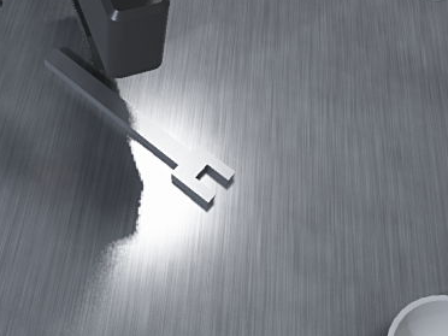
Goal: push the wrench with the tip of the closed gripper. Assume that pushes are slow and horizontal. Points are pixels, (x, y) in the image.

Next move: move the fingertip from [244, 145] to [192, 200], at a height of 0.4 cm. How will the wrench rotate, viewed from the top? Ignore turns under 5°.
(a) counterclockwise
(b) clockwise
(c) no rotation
b
